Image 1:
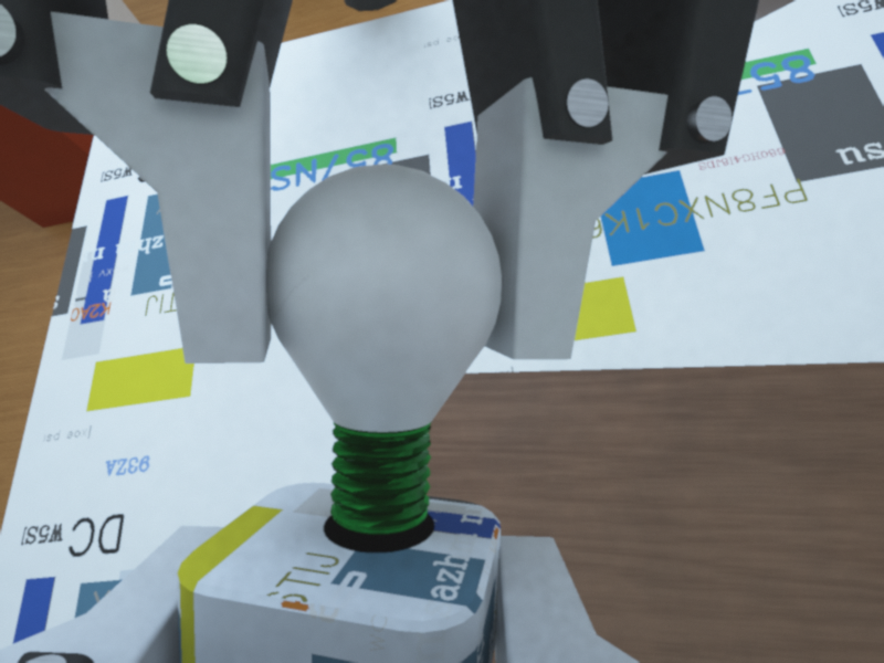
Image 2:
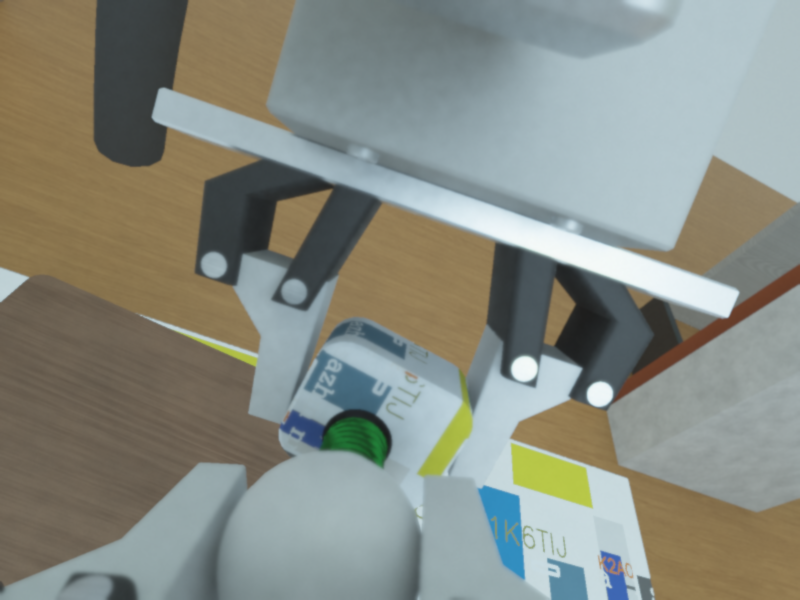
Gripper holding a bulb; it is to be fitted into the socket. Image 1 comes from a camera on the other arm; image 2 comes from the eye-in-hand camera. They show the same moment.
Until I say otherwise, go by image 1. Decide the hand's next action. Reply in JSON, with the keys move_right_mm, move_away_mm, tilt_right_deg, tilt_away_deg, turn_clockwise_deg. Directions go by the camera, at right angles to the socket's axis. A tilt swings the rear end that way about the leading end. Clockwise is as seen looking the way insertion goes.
{"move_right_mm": 0.0, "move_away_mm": 0.2, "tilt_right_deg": 0, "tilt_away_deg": 0, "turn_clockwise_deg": 0}

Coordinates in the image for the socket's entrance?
[379, 524]

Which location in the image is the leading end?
[380, 512]

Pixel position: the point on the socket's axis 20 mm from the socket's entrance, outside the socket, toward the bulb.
[382, 362]

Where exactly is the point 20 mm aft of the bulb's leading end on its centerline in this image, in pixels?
[384, 349]

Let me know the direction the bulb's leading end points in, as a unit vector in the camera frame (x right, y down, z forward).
[-0.04, 0.99, 0.12]

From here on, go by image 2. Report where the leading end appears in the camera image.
[355, 444]

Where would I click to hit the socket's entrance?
[357, 441]

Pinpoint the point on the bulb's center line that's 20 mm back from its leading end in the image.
[334, 517]

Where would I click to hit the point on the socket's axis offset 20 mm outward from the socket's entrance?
[337, 512]

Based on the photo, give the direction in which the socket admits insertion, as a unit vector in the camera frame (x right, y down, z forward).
[0.06, -0.26, 0.96]

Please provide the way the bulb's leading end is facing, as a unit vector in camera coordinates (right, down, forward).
[0.07, -0.26, 0.96]

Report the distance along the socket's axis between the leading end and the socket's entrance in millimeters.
2 mm

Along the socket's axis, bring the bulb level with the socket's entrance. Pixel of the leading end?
[357, 440]

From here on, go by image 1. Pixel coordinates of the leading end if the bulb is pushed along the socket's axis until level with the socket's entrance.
[380, 525]
